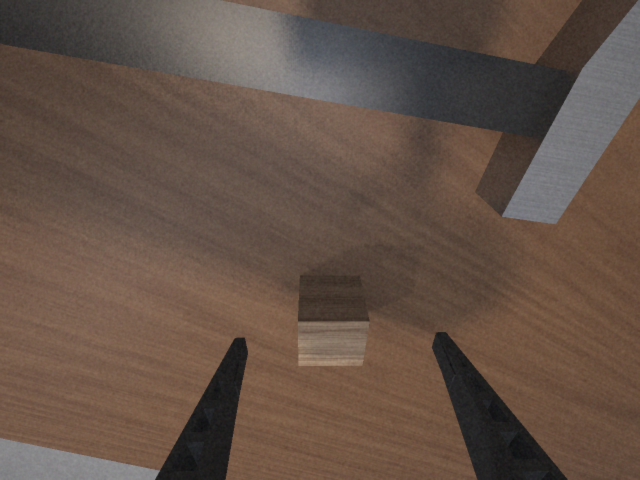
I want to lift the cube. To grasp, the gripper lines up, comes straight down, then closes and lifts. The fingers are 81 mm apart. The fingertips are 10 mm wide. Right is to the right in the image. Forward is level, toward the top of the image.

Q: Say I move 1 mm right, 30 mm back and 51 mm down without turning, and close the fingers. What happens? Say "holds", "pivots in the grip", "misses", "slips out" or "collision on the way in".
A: holds

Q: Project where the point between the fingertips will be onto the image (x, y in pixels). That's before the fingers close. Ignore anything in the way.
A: [333, 307]

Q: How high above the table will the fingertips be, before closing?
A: 7 mm

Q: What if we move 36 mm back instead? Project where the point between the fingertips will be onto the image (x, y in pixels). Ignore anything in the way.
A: [338, 389]

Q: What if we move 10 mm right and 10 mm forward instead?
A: [366, 326]

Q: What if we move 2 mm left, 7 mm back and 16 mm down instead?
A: [333, 324]

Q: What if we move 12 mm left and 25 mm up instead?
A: [314, 400]
